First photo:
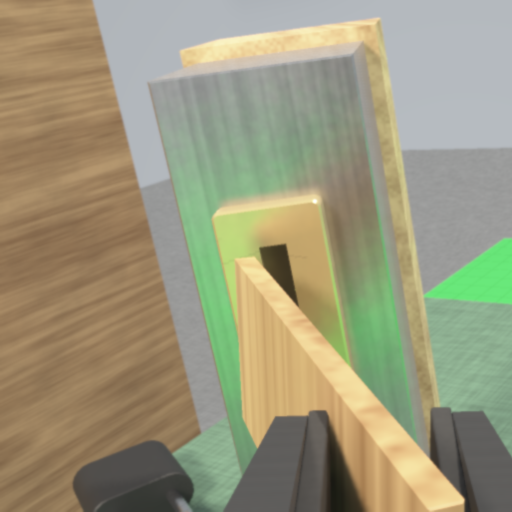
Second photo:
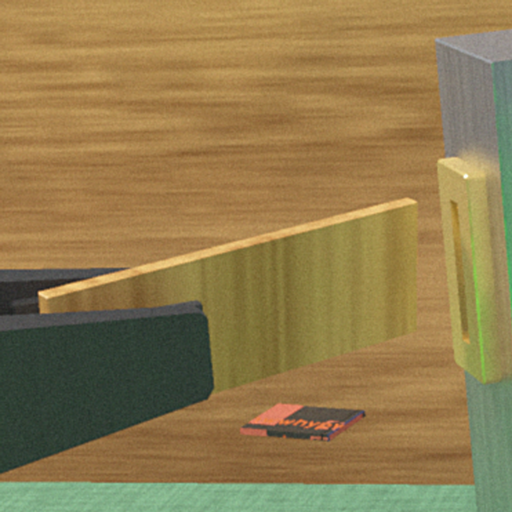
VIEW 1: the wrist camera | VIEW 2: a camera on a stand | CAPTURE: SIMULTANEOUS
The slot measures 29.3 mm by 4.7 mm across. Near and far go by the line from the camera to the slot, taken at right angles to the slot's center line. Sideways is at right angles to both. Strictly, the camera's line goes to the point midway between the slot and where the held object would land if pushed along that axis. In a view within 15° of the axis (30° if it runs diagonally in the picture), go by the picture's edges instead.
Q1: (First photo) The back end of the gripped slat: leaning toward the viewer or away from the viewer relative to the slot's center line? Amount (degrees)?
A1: Toward, 11°

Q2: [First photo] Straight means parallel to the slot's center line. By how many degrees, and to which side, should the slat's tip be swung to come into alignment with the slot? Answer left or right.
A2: 18 degrees, right

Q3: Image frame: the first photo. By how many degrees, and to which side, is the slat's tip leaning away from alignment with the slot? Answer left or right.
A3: 18 degrees, left

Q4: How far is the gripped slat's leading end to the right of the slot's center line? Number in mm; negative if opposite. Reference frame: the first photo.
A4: -5.5

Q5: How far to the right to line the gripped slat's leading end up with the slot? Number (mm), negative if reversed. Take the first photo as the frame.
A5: 5.5

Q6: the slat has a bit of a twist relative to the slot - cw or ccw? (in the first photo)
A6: cw

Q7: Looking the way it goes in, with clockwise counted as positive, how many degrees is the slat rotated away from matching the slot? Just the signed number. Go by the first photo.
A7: +9
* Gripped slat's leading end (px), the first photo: (248, 338)
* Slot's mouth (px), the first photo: (288, 324)
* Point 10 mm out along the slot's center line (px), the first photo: (280, 347)
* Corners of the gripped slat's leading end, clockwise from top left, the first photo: (234, 258), (254, 256), (261, 414), (242, 417)
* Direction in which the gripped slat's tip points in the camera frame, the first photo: [-0.42, -0.22, 0.88]
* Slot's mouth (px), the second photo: (459, 272)
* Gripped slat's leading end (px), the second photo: (412, 265)
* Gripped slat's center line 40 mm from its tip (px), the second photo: (248, 311)
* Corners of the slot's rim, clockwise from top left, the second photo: (449, 198), (457, 203), (469, 345), (462, 339)
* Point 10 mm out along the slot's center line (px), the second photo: (412, 280)
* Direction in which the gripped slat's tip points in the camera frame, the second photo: [0.70, -0.29, 0.65]
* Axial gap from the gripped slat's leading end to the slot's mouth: 8.1 mm
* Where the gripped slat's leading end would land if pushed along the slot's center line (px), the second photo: (450, 259)
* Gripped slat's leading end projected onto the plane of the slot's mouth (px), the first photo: (256, 320)
